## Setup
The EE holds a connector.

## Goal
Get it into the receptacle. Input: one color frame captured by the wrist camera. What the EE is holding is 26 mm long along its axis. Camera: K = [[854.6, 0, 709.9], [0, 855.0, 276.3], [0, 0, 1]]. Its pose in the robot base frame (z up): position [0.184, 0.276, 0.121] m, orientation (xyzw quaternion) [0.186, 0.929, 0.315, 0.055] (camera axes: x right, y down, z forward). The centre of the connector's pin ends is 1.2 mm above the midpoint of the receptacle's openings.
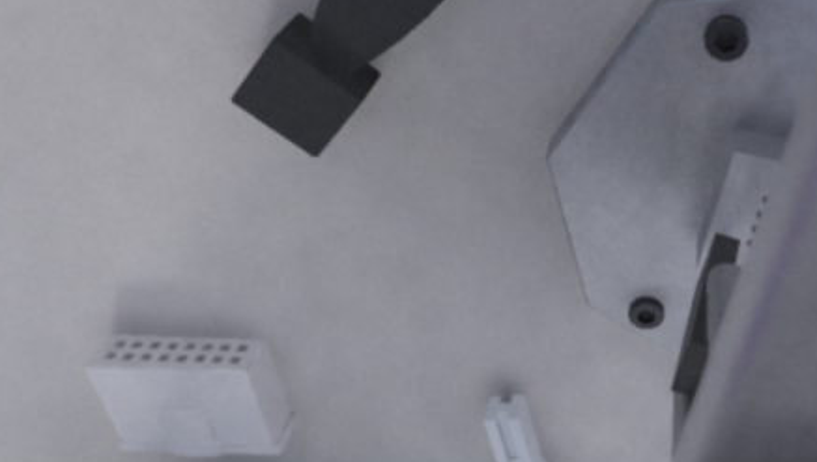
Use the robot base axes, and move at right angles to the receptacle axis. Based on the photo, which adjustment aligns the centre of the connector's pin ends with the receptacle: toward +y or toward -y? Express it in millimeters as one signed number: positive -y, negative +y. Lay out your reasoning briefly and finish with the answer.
Move to the right ≈ 5.0 mm, along [-0.95, 0.30, 0.00]
Move further from the camera ≈ -0.4 mm, along [0.30, 0.95, 0.00]
y: 5.0 × 0.3 + -0.4 × 0.95 = 1.1 mm
Final answer: -1.1

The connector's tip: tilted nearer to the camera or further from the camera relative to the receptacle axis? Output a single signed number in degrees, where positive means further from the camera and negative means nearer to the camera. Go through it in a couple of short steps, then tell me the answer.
Tip at (724, 232)
20 mm back along its center line: (701, 336)
If it were straight, that would be at (729, 322)
The difference has a component of 14.1 px further from the camera
At about 5.98 px/mm, that's 14.1 / 5.98 = 2.4 mm
Its tail end leans asin(2.4 / 20) = 7° that way, so its tip points nearer to the camera
Final answer: -7

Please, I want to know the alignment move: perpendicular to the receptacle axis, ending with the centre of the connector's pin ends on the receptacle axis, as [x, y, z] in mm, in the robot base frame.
[-4.9, 1.1, 0.0]

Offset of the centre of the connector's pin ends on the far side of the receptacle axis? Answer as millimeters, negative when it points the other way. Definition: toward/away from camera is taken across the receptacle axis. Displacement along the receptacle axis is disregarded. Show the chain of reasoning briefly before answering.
Tip at (724, 232), receptacle at (758, 222)
Gap along the axis ≈ 1.2 mm
Pushed straight in, it lands at (724, 227)
Its miss has a component of 2.3 px further from the camera
Scale that way ≈ 5.72 px/mm
Offset = 2.3 / 5.72 = 0.4 mm
Final answer: 0.4

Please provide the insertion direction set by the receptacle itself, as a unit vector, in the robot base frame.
[0.00, 0.00, -1.00]

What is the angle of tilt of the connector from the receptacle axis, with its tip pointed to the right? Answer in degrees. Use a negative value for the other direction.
11

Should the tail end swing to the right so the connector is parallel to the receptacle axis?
Yes

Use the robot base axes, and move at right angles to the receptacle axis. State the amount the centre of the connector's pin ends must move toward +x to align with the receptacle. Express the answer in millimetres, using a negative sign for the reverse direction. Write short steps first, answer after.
Move to the right ≈ 5.0 mm, along [-0.95, 0.30, 0.00]
Move further from the camera ≈ -0.4 mm, along [0.30, 0.95, 0.00]
x: 5.0 × -0.95 + -0.4 × 0.3 = -4.9 mm
Final answer: -4.9
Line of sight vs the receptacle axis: 34°
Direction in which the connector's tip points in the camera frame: [0.16, -0.70, 0.70]
